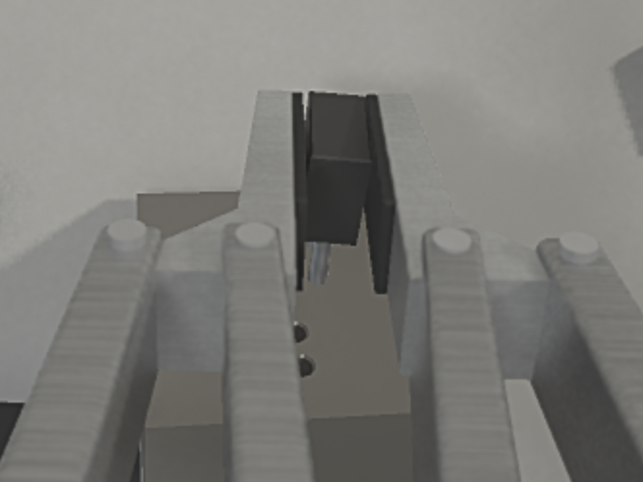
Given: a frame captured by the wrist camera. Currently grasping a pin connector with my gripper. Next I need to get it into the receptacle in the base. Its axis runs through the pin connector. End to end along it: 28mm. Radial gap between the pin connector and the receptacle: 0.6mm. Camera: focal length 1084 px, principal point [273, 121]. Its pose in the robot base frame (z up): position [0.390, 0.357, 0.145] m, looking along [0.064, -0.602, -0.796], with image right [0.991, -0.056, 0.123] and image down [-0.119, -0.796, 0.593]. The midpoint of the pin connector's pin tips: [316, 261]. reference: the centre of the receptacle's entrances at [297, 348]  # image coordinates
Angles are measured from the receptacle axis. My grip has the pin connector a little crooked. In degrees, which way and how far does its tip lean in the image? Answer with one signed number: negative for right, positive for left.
2°

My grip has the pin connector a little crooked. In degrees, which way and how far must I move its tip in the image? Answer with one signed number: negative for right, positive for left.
-2°

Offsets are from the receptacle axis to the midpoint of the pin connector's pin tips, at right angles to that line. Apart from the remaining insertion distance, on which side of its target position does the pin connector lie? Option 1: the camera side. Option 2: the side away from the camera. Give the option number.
1

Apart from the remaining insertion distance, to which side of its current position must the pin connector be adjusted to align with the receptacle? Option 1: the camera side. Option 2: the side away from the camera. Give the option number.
2

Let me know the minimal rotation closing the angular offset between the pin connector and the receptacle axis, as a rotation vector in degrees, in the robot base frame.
[0, 0, 2]

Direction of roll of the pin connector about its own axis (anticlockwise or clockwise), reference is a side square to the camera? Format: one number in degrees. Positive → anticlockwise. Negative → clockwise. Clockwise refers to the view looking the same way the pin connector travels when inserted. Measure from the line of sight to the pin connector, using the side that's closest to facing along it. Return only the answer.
8

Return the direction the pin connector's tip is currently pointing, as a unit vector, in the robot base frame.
[-0.16, -0.99, 0.00]

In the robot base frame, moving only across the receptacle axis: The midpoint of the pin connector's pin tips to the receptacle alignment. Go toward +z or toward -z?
-z

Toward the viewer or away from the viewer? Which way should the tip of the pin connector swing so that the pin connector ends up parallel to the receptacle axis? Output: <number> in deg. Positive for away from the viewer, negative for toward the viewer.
0

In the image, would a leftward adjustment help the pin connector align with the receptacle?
Yes

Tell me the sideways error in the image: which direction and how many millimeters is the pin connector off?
Right, 1.4 mm

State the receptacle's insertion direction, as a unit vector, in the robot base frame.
[-0.13, -0.99, 0.00]

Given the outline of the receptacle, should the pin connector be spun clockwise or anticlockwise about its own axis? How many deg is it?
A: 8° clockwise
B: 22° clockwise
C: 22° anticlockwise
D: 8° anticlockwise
D

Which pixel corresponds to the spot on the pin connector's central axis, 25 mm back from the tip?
[336, 141]

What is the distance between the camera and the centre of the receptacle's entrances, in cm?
20.1 cm

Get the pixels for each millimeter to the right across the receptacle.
5.5

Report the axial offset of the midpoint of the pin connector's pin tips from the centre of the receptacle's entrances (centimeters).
2.47 cm

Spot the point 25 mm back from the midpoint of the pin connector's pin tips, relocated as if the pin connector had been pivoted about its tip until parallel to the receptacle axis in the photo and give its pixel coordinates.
[331, 141]

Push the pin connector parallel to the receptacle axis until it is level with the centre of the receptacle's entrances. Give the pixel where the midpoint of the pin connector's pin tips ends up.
[303, 362]
